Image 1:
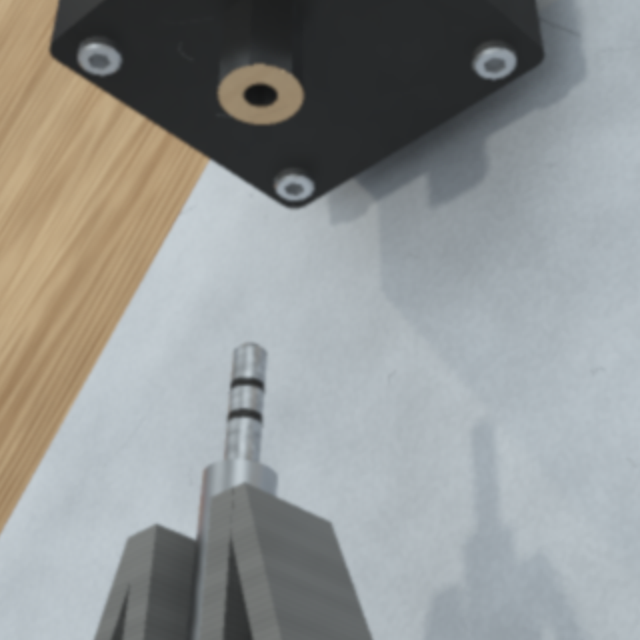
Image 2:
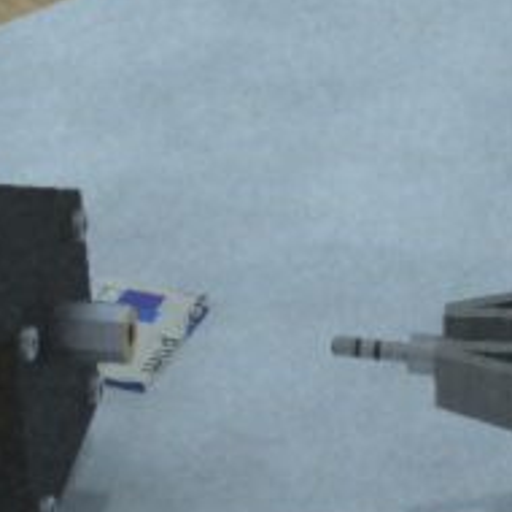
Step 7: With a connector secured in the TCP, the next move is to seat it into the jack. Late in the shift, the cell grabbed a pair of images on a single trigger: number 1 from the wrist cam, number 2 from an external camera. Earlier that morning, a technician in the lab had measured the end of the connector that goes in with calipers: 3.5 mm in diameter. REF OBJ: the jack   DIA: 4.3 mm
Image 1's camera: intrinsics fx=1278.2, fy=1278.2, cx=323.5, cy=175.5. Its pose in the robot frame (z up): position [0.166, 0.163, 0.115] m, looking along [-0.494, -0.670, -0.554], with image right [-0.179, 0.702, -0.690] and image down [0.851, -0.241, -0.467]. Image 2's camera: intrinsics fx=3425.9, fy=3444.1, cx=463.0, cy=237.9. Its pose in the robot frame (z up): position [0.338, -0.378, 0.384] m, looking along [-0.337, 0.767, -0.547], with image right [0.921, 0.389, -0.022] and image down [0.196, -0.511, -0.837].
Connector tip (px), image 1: (250, 348)
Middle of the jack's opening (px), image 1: (260, 95)
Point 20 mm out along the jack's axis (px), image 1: (255, 225)
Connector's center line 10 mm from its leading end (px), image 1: (243, 438)
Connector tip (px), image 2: (333, 345)
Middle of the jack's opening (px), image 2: (130, 335)
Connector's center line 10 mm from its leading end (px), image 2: (388, 350)
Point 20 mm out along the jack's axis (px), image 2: (240, 342)
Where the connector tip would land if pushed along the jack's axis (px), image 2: (130, 331)
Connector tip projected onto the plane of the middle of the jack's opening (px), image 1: (261, 91)

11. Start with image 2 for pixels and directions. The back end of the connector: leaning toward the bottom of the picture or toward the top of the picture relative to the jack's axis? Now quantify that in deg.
2° down
